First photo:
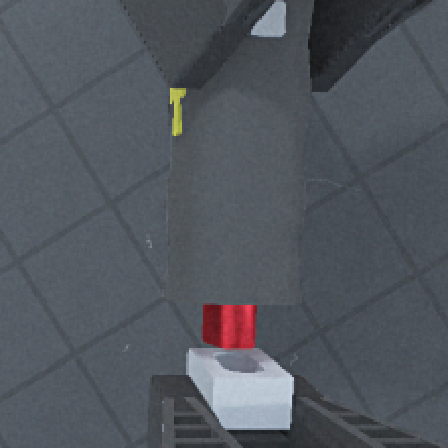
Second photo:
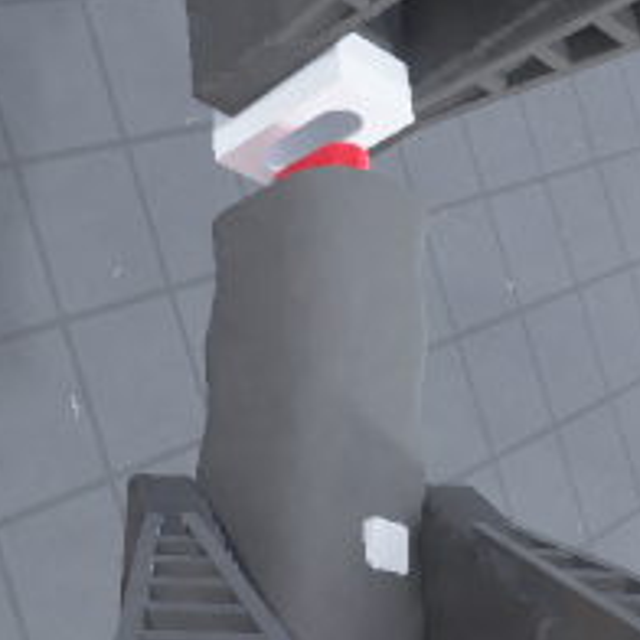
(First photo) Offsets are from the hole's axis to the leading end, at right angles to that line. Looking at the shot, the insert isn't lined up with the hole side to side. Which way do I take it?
Right
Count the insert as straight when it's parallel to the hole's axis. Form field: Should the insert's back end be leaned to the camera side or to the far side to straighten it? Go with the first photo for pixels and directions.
The back end should be leaned 7° to the camera side.
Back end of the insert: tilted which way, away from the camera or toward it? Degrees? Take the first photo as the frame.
Away from the camera, 7°
